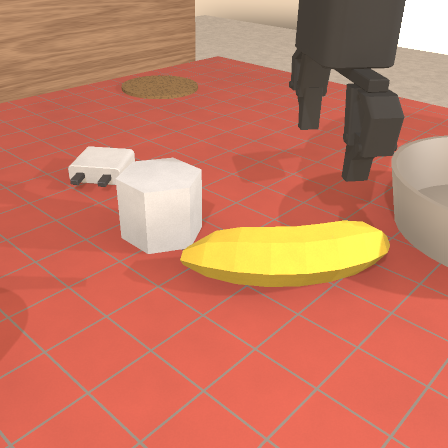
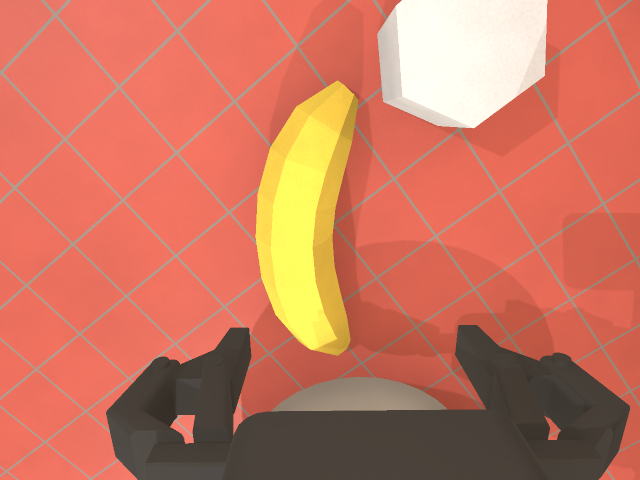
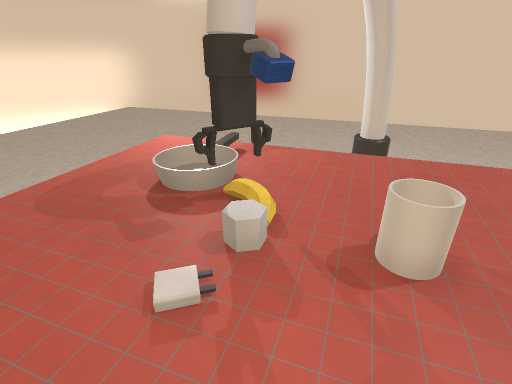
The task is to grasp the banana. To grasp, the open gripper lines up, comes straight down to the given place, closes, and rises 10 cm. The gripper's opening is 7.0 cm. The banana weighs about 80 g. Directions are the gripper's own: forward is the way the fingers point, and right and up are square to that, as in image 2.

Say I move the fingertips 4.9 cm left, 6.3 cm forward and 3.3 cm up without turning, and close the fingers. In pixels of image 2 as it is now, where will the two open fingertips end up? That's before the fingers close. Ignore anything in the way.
[165, 208] and [313, 206]

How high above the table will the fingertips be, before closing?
0.9 cm

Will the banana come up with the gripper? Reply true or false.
false

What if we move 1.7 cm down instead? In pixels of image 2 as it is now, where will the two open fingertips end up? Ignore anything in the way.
[253, 384] and [452, 382]

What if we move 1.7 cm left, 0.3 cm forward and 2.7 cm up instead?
[195, 264] and [409, 262]

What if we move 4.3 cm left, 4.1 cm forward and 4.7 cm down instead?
[182, 383] and [329, 382]

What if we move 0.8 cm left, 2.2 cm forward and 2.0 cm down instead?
[242, 355] and [413, 353]
